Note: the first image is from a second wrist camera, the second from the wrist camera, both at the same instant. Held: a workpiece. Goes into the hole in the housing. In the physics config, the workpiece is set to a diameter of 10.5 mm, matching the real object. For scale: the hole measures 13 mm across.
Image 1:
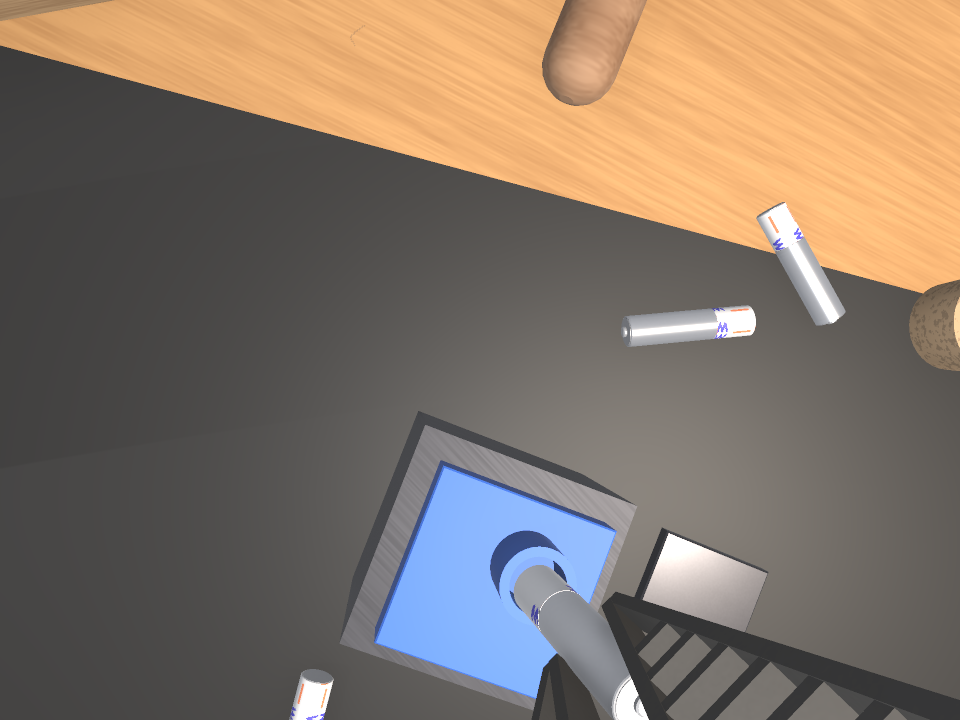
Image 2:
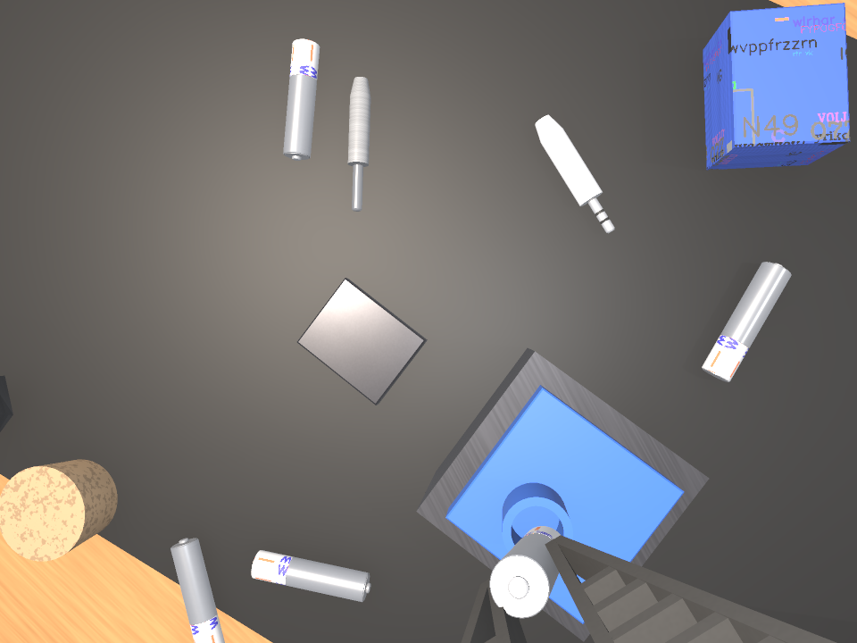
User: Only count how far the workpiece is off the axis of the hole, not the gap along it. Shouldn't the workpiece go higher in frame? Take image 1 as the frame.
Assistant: No

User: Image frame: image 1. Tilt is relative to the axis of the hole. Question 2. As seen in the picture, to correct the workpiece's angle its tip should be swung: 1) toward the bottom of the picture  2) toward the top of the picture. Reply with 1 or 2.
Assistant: 1

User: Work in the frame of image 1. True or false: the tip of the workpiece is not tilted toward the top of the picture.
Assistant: False

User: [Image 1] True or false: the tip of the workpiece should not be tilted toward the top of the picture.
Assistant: True

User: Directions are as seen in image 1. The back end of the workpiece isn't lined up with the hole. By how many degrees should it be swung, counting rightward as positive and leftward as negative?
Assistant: -11°

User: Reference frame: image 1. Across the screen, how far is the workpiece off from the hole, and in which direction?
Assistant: 1.7 mm to the left

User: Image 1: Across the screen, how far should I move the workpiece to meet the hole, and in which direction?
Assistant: 1.7 mm to the right

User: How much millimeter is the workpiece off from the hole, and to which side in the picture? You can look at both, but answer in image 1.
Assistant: 1.7 mm to the left
